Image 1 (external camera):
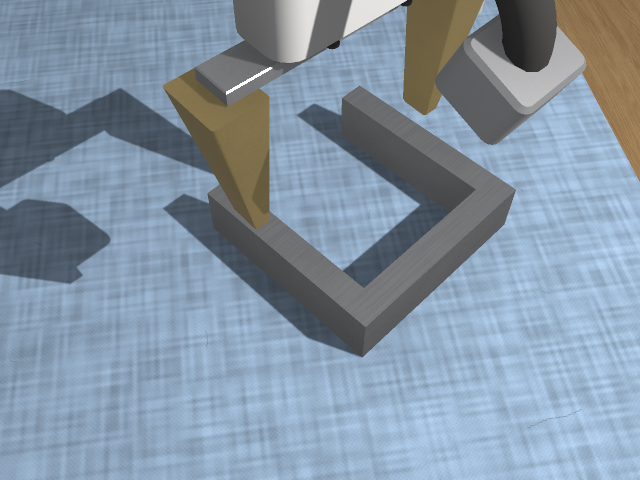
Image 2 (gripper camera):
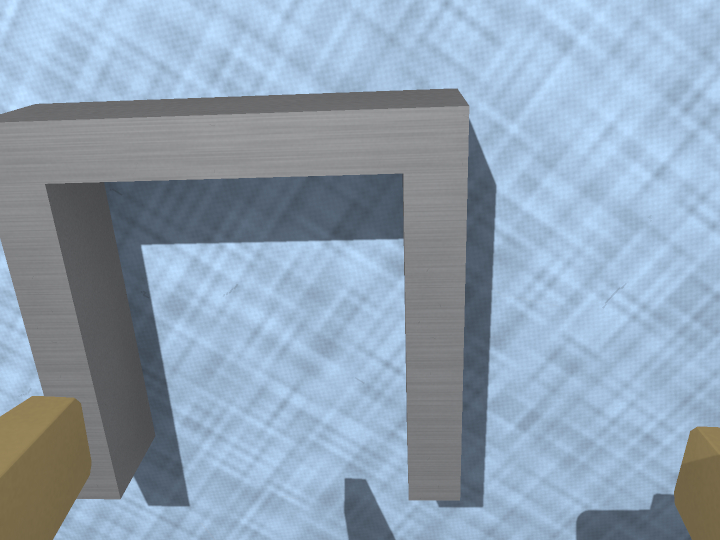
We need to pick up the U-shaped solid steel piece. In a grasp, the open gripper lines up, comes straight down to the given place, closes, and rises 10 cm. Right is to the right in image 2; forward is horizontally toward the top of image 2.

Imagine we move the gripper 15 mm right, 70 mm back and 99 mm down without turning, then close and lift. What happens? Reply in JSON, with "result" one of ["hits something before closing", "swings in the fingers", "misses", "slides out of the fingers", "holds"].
{"result": "swings in the fingers"}

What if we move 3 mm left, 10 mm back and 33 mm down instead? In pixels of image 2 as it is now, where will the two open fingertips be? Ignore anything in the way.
(152, 372) and (592, 391)
